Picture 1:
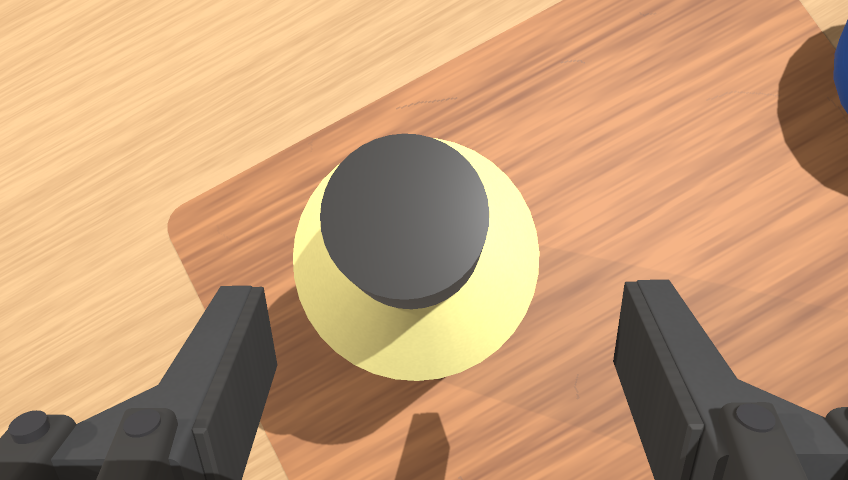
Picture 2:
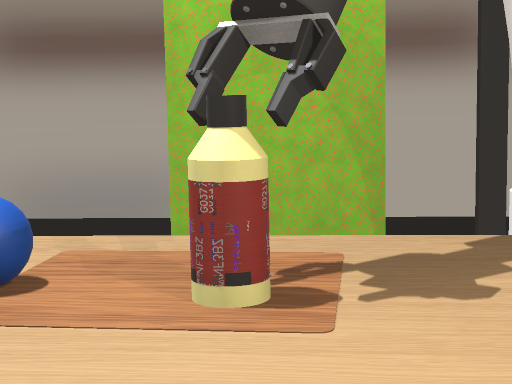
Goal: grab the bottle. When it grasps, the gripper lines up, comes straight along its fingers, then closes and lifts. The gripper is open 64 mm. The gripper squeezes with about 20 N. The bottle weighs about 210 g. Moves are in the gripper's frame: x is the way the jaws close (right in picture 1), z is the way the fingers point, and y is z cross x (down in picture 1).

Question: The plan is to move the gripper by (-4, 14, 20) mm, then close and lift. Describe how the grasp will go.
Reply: It slips out of the fingers as they lift.

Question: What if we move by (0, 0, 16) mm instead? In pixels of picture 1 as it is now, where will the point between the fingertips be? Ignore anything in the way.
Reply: (442, 276)

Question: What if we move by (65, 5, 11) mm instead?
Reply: (770, 308)
